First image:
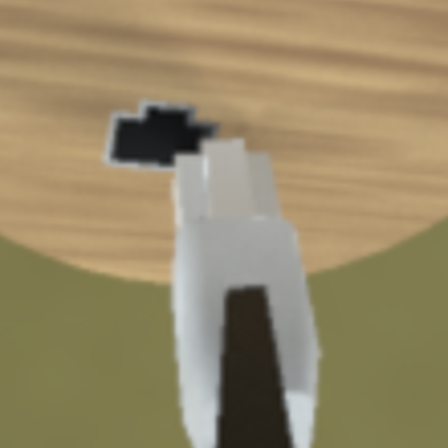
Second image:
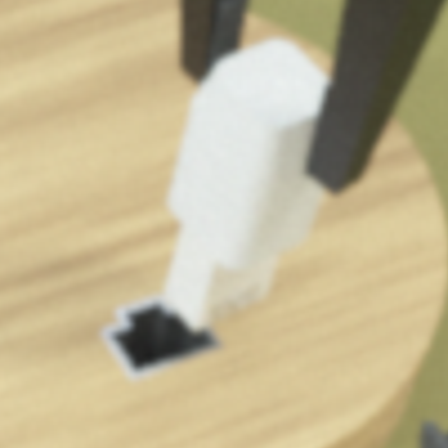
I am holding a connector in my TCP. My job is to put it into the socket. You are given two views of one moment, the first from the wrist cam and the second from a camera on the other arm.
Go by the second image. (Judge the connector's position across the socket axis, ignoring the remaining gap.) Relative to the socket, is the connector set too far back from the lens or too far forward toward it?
Too far back from the lens, 4.9 mm.
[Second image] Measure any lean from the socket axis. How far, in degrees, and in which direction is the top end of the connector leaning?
1.6° to the right
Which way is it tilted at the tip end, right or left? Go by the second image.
left
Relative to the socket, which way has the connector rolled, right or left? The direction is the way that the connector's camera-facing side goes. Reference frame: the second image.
Right
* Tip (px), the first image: [220, 172]
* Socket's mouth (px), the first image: [161, 143]
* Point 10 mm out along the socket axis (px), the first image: [163, 198]
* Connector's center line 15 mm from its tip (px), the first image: [233, 262]
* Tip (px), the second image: [215, 297]
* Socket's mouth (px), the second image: [162, 339]
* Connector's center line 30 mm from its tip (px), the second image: [262, 133]
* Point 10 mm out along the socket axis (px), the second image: [172, 290]
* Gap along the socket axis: 4.8 mm
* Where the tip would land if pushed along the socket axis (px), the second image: [209, 320]
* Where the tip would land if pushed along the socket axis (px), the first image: [218, 147]
